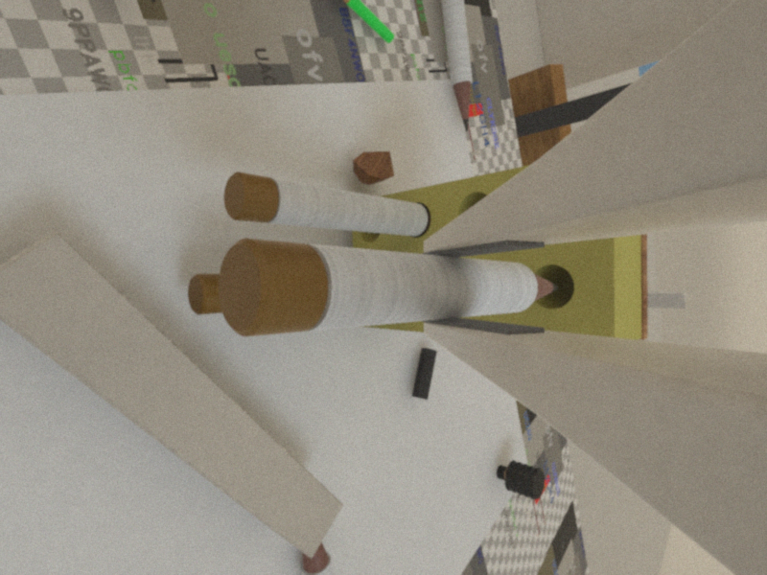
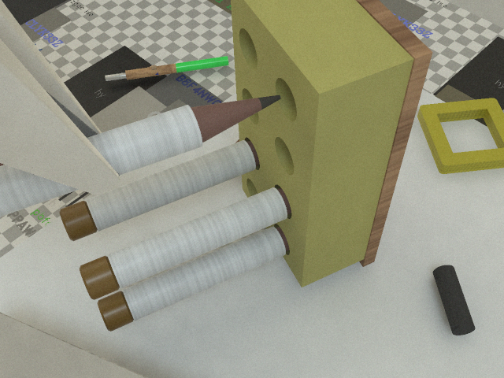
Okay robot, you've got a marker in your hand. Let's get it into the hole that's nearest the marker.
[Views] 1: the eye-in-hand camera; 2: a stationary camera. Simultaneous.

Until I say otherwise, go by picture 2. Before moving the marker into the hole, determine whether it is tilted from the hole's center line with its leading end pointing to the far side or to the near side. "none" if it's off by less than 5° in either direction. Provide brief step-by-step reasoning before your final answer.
If it were straight, the marker would be seen about 70° from end-on
It's seen about 71° from end-on
Its rear end leans 71 - 70 = 1° to the far side, so its leading end points to the near side
So: none
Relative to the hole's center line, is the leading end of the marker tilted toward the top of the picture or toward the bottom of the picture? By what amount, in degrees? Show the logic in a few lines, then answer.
Leading end at (279, 96)
50 mm back along its center line: (158, 137)
If it were straight, that would be at (160, 140)
The difference has a component of 3.0 px toward the top of the picture
At about 2.71 px/mm, that's 3.0 / 2.71 = 1.1 mm
Its rear end leans asin(1.1 / 50) = 1° that way, so its leading end points toward the bottom of the picture
So: 1° down
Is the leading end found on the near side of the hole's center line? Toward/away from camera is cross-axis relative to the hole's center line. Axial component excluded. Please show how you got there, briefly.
Picture 2: leading end at (279, 96), hole at (285, 99)
Picture 1: leading end at (555, 287), hole at (551, 286)
Let g be the gap along the axis, d the offset away from picture 2's camera, and s the offset downward in picture 2
s ≈ -1.9 mm
In picture 2 it looks 1.8 mm out along the axis: 0.94 g + 0.35 d = 1.8
In picture 1 it looks 0.4 mm across the axis (down is positive): -0.72 d + 0.69 s = 0.4
Solving: g = 2.8 mm, d = -2.4 mm
So: Yes
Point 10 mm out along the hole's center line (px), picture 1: (540, 287)
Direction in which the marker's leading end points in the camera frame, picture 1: [0.69, 0.00, 0.72]
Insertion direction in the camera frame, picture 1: [0.69, -0.03, 0.72]
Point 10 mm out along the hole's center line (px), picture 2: (263, 108)
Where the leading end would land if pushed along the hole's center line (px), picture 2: (286, 94)
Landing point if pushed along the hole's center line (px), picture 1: (558, 287)
